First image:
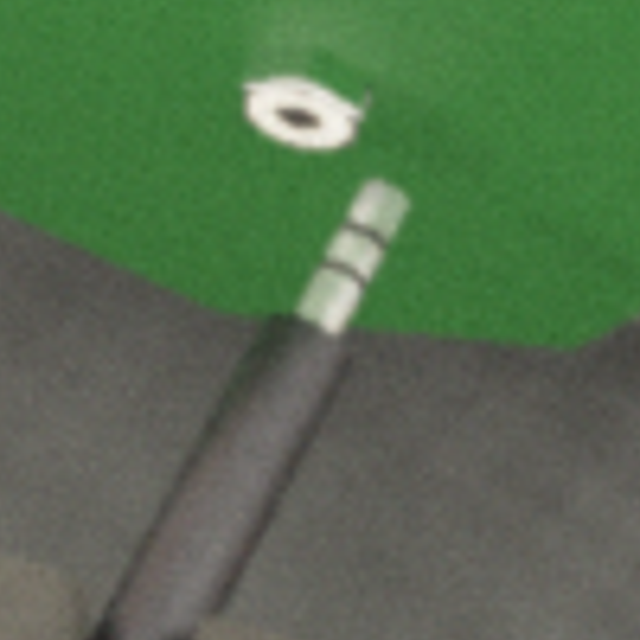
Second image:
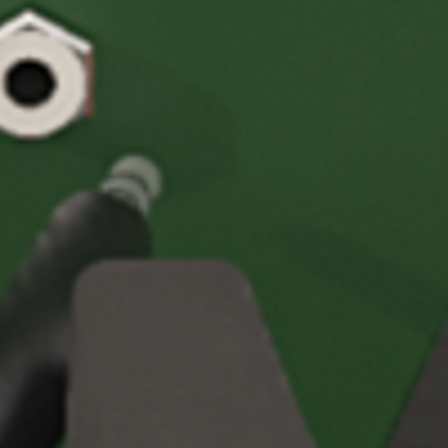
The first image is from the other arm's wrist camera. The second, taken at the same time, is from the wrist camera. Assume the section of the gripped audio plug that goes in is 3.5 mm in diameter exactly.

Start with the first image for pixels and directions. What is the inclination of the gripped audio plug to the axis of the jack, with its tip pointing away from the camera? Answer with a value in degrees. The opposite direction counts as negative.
4
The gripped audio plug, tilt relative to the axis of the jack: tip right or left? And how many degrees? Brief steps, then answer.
Tip at [388, 192]
30 mm back along its center line: [209, 525]
If it were straight, that would be at [278, 565]
The difference has a component of 77.6 px left
At about 14.61 px/mm, that's 77.6 / 14.61 = 5.3 mm
Its rear end leans asin(5.3 / 30) = 10° that way, so its tip points right
Final answer: 10° right
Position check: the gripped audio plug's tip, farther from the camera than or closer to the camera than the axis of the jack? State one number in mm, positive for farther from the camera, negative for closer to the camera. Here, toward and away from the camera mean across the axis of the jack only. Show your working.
The first image: tip at [388, 192], jack at [298, 117]
The second image: tip at [136, 179], jack at [29, 83]
Let g be the gap along the axis, d the offset away from the first image's camera, and s the offset to the right in the first image
s ≈ 7.6 mm
In the first image it looks 3.3 mm out along the axis: 0.89 g + 0.46 d - 0.01 s = 3.3
In the second image it looks 5.8 mm out along the axis: 0.34 g + 0.94 d - 0.06 s = 5.8
Solving: g = 0.4 mm, d = 6.5 mm
Final answer: 6.5
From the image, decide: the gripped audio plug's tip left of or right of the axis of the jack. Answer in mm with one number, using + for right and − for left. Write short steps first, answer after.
Tip at [388, 192], jack at [298, 117]
Gap along the axis ≈ 0.4 mm
Pushed straight in, it lands at [389, 187]
Its miss has a component of 106.9 px right
Scale that way ≈ 14.02 px/mm
Offset = 106.9 / 14.02 = 7.6 mm
Final answer: 7.6
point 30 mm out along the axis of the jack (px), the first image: [183, 494]
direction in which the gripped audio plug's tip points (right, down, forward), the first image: [0.47, -0.76, 0.45]
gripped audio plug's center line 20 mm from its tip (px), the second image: [81, 275]
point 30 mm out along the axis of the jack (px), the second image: [11, 259]
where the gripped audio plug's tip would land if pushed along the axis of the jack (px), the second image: [136, 176]
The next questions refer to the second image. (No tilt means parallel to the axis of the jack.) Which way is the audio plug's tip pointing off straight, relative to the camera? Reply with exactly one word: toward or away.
away
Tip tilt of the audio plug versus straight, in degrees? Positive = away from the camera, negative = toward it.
+4°
